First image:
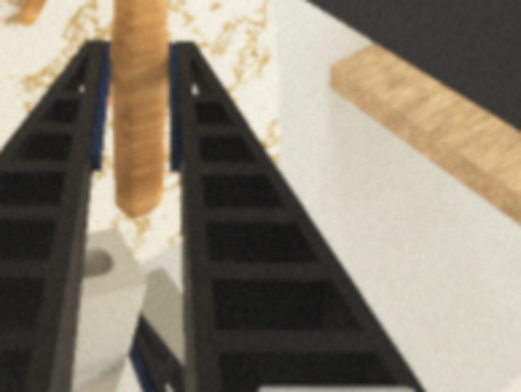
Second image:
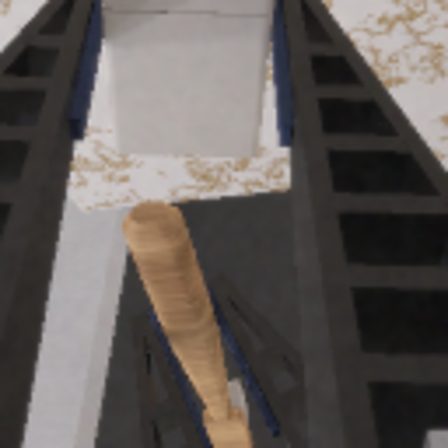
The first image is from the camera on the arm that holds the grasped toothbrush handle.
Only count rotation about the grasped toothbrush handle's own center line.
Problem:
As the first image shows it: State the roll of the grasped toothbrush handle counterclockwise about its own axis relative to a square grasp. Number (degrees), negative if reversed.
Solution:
23.9
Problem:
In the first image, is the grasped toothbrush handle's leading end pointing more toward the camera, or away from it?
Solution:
Away
